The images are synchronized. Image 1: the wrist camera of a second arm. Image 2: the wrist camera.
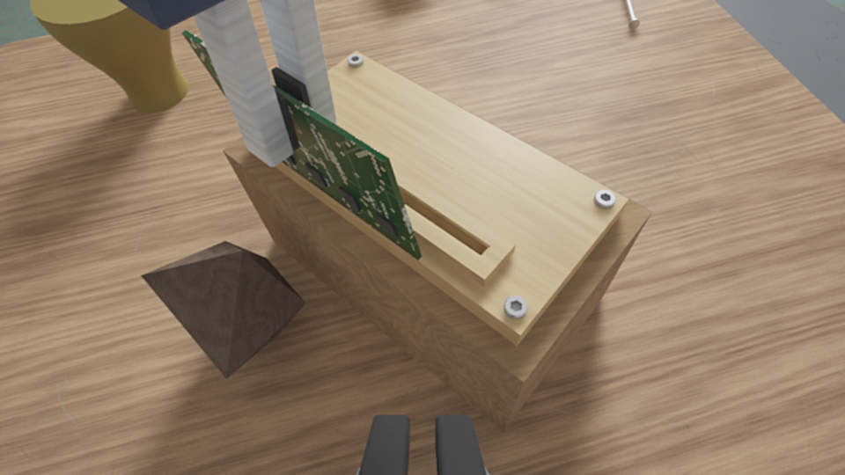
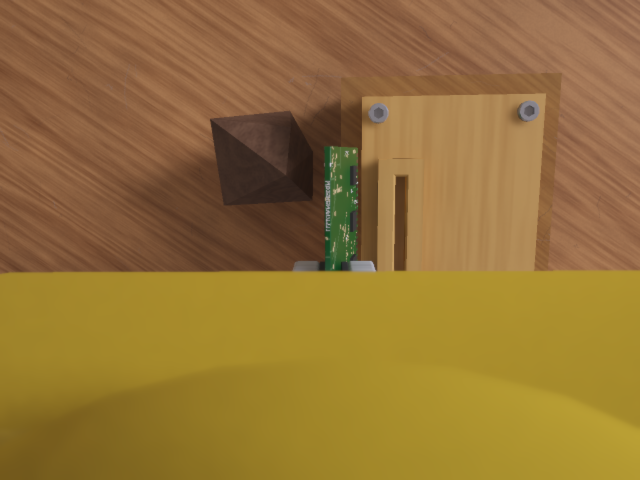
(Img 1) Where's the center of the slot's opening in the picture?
(391, 188)
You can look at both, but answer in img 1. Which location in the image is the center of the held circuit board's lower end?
(333, 196)
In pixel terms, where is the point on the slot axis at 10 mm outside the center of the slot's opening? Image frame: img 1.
(387, 167)
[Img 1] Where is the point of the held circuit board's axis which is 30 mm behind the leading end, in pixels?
(298, 134)
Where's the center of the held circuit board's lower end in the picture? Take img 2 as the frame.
(355, 256)
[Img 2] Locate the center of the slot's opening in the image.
(399, 285)
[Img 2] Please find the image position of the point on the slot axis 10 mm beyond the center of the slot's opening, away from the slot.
(401, 293)
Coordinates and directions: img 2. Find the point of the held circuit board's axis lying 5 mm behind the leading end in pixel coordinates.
(353, 259)
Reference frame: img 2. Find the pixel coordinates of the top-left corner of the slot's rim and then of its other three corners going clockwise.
(395, 176), (406, 176), (402, 386), (391, 385)
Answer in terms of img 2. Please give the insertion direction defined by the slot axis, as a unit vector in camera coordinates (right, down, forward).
[0.09, -0.18, 0.98]
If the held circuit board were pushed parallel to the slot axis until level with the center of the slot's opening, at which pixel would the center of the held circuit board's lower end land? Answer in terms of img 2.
(355, 254)
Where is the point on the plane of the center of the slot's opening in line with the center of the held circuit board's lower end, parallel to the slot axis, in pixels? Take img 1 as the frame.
(334, 200)
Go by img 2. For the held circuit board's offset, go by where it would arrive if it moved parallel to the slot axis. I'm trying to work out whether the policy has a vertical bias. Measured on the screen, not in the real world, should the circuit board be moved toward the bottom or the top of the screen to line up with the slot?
Bottom
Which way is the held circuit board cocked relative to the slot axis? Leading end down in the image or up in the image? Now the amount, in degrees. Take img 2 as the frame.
down, 1°
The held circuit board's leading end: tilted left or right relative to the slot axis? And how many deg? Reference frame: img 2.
right, 7°
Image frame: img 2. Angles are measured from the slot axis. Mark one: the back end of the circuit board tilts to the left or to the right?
left
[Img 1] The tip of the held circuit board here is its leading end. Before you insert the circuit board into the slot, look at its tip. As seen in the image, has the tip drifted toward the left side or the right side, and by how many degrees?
The right side, 6 degrees
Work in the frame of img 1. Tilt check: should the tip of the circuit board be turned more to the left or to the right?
left
